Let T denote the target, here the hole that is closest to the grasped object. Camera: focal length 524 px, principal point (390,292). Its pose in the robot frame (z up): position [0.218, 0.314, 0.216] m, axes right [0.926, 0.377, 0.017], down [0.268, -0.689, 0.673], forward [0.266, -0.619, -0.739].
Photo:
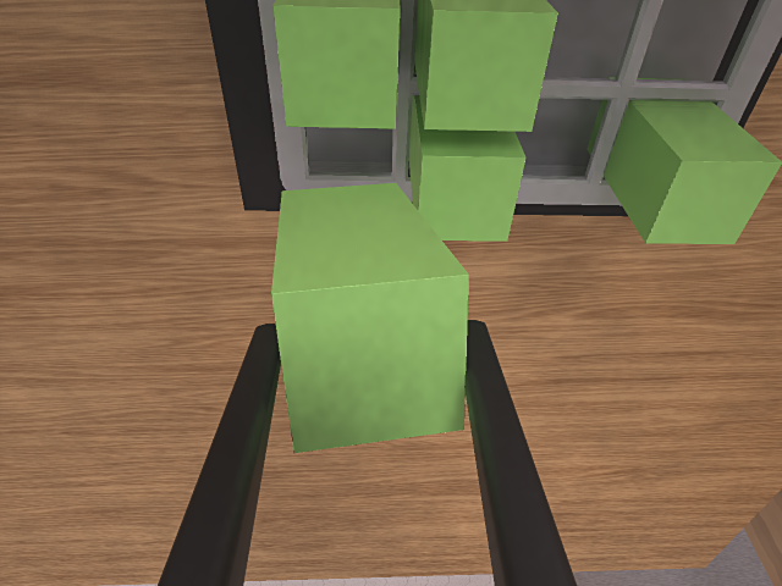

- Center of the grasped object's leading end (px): (343,240)
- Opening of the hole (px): (349,138)
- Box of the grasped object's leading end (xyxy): [282, 182, 398, 295]
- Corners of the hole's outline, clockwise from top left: (301,94), (394,96), (391,178), (308,176)
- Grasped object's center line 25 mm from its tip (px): (350,267)
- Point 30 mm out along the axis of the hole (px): (346,172)
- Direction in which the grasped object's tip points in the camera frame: [-0.16, -0.40, 0.90]
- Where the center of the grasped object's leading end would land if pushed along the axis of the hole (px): (352,139)
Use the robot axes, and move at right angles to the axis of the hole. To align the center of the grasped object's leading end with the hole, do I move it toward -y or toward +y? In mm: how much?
0.1 mm -y
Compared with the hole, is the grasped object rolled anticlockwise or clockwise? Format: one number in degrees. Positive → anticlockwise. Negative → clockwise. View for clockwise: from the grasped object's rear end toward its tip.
2
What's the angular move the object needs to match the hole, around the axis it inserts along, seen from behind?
2 degrees clockwise
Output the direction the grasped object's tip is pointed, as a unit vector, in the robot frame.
[-0.02, -0.34, -0.94]
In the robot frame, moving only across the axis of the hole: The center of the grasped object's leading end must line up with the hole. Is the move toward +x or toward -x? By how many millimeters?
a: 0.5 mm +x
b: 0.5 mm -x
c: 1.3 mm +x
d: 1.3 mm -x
d
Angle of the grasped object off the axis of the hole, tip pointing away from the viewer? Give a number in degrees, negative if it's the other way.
19
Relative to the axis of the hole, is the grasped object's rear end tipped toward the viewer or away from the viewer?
Toward
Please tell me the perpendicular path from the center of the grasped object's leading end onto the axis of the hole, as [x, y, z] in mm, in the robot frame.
[-1.3, -0.1, 0.0]
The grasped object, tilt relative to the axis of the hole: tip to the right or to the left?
Left
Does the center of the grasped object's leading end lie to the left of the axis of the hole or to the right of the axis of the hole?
Right
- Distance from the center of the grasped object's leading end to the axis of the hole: 1.3 mm
